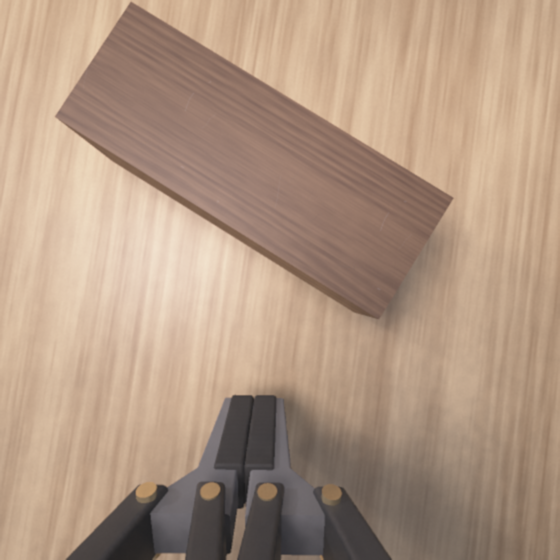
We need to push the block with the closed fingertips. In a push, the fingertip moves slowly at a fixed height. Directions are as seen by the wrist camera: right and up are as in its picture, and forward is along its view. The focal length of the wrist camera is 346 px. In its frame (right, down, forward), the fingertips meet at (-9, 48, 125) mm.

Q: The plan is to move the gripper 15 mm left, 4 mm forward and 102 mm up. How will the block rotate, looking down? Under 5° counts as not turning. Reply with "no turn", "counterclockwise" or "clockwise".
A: clockwise

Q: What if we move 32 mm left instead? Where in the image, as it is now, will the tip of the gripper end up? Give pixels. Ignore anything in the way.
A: (166, 412)
